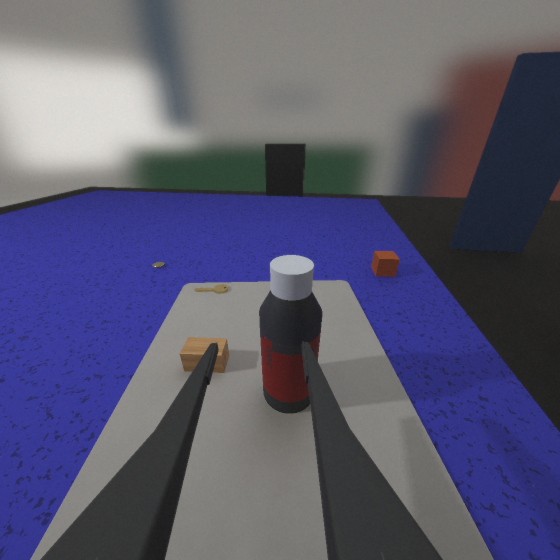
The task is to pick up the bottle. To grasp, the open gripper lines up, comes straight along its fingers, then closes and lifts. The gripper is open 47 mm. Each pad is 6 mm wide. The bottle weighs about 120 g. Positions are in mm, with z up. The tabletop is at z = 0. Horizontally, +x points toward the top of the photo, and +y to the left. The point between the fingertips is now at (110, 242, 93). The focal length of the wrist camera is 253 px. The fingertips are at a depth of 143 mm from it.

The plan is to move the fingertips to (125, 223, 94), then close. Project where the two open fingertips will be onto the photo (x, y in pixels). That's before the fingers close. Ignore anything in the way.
(254, 326) and (331, 326)

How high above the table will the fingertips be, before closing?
94 mm

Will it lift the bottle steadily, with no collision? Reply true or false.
false

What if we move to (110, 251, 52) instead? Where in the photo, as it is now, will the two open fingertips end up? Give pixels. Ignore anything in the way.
(213, 392) and (286, 391)

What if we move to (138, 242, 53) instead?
(232, 358) and (296, 357)
